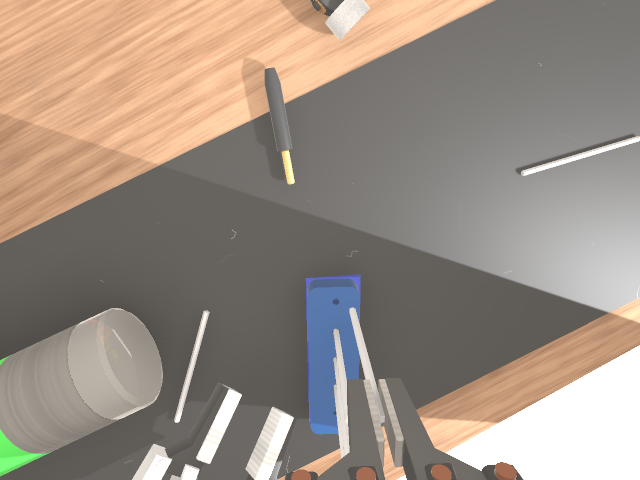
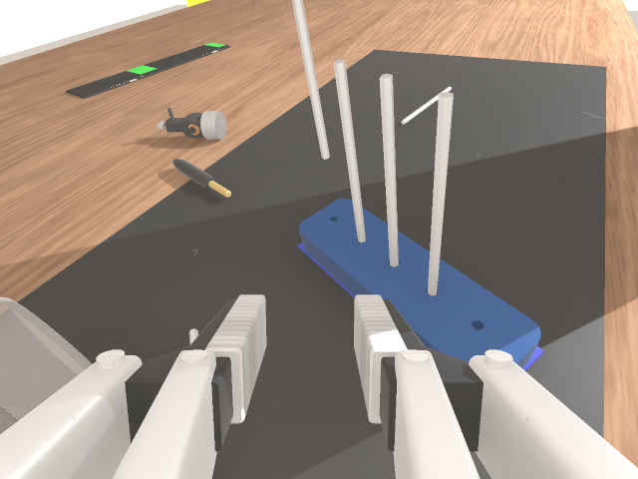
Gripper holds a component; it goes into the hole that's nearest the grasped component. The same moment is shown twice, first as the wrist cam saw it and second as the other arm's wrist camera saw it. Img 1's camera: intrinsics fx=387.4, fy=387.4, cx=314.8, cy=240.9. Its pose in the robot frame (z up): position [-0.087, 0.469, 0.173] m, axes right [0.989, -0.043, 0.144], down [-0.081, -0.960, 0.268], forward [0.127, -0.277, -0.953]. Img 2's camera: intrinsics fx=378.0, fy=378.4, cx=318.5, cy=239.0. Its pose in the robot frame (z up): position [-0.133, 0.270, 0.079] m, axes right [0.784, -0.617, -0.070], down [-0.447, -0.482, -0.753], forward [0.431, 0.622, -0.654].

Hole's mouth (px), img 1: (336, 302)
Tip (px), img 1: (352, 310)
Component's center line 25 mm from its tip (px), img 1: (358, 335)
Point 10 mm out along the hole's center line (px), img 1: (337, 309)
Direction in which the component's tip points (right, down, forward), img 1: [-0.02, -0.27, 0.96]
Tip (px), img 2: (325, 157)
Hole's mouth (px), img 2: (333, 218)
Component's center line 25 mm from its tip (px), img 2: (315, 100)
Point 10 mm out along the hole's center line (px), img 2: (330, 201)
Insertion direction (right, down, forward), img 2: [0.17, 0.69, 0.70]
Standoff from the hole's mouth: 25.7 mm
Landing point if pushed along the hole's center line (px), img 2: (334, 204)
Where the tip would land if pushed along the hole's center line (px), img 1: (347, 289)
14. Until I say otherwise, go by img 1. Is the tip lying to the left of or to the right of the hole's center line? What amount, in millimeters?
Right, 7.5 mm
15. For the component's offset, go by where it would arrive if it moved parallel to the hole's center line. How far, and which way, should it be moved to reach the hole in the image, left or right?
7.5 mm left
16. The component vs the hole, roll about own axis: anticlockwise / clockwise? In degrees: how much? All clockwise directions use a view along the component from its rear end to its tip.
Unclear from this view: somewhere between 17.0 degrees clockwise and 21.0 degrees anticlockwise. I'd look again from closer, or from another side.
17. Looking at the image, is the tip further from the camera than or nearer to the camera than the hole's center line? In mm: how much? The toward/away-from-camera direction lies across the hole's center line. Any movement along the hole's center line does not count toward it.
Nearer, 5.9 mm
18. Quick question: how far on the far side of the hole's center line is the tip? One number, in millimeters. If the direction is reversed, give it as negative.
-5.9
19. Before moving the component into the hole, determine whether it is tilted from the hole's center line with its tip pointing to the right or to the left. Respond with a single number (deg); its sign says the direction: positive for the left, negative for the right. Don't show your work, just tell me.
0.0
